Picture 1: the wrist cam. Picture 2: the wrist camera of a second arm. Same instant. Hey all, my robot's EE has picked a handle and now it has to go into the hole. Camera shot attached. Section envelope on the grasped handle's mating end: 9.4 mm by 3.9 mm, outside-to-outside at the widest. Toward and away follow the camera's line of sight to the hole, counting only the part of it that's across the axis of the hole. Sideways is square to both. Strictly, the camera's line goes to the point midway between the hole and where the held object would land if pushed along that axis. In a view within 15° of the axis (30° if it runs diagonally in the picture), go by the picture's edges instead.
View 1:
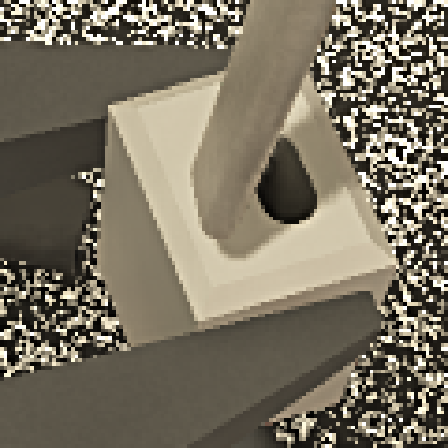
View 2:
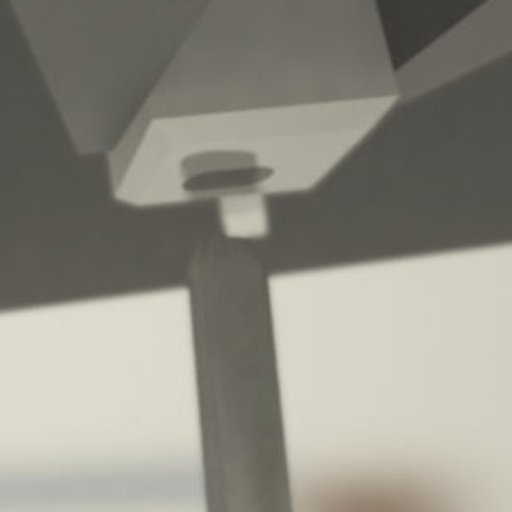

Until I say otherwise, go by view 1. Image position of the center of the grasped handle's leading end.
[209, 211]
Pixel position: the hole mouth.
[279, 177]
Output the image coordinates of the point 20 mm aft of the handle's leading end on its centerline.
[237, 139]
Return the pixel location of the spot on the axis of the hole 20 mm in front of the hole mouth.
[301, 95]
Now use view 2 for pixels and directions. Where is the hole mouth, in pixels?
[227, 179]
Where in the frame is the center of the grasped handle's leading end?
[224, 239]
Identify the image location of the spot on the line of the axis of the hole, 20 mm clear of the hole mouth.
[257, 326]
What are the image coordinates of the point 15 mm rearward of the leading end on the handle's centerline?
[236, 368]
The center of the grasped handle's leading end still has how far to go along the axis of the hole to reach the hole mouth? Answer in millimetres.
12.0 mm
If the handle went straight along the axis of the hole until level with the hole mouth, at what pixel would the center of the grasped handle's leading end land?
[205, 143]
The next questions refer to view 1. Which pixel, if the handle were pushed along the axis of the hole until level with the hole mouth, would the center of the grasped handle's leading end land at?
[200, 255]
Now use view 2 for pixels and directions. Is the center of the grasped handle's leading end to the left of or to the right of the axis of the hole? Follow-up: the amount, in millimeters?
1.7 mm left
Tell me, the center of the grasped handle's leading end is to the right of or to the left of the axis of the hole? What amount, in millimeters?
1.7 mm left
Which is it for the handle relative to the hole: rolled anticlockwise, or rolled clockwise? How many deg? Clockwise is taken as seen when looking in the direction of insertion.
10° clockwise
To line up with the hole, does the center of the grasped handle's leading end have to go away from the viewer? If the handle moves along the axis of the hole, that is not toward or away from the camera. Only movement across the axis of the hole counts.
yes
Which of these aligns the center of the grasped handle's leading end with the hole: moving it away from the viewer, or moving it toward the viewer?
away
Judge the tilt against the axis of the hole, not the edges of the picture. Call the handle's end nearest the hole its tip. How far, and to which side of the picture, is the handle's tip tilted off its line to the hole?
5° to the right
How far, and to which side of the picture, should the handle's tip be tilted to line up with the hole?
5° to the left
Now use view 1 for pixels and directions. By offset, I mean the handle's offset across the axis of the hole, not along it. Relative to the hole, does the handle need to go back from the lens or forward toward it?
Back from the lens, 11.6 mm.
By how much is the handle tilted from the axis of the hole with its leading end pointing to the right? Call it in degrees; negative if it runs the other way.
-4
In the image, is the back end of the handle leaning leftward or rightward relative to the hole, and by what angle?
Rightward, 4°
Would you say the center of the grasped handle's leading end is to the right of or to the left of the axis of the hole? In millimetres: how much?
6.4 mm left
